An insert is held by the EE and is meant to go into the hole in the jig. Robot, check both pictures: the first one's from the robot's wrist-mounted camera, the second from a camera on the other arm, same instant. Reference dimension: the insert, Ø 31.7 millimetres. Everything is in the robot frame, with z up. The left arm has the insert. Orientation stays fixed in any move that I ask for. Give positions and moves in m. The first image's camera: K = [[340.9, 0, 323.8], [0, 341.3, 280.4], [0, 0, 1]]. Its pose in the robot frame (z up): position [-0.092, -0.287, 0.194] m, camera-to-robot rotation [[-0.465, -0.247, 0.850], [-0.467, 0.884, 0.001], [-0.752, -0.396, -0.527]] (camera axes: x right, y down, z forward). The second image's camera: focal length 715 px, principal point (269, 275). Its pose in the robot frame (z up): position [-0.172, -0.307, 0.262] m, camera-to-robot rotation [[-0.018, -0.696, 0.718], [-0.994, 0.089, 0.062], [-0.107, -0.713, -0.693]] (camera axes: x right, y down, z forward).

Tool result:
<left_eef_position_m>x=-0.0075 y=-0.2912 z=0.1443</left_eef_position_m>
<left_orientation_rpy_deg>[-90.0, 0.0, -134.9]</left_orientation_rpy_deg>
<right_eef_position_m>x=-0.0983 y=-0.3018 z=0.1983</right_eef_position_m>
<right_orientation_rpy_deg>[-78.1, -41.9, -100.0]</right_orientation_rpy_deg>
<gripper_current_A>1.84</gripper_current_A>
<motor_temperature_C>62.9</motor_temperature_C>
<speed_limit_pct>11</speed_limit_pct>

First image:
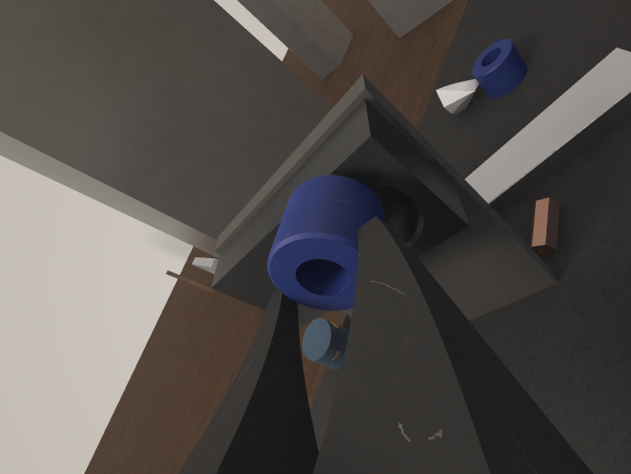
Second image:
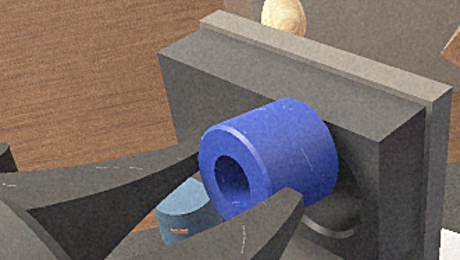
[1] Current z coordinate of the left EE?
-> 0.1443 m
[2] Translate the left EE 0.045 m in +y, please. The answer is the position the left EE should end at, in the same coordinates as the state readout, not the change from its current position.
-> x=-0.0075 y=-0.2462 z=0.1443
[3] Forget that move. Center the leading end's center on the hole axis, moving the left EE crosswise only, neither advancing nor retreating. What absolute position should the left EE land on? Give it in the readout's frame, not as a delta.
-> x=-0.0074 y=-0.2911 z=0.1280
